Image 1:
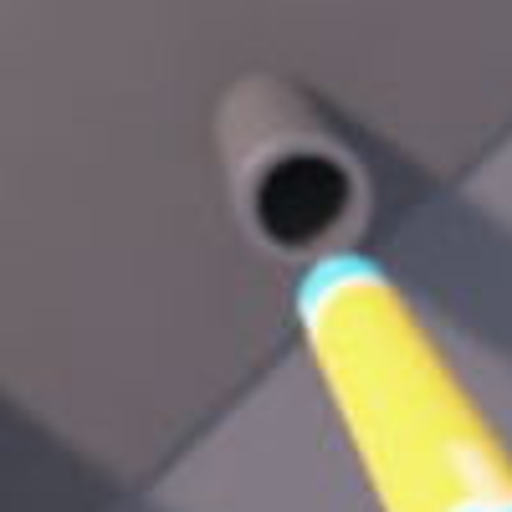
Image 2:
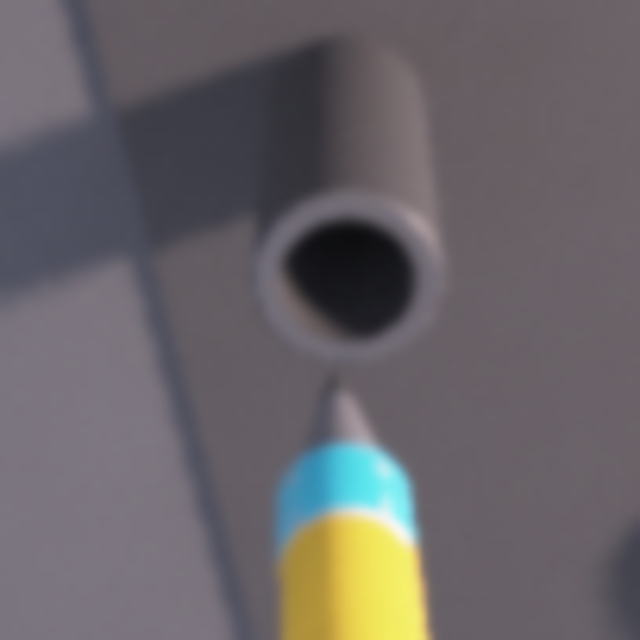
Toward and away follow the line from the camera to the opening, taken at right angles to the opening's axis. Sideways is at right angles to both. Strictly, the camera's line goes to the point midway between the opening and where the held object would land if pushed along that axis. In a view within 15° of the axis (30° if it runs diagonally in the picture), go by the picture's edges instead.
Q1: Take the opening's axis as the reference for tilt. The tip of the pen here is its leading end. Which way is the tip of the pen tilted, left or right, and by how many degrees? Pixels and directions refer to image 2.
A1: Left, 2 degrees
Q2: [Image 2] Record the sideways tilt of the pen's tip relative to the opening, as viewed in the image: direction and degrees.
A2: Left, 2°
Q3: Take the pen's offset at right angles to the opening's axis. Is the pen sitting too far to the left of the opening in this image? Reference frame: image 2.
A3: Yes
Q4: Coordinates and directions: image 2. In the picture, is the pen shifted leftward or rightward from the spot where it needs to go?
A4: It's shifted leftward.
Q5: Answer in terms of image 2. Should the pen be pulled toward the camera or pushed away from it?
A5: pushed
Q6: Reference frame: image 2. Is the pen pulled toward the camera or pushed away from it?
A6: pulled
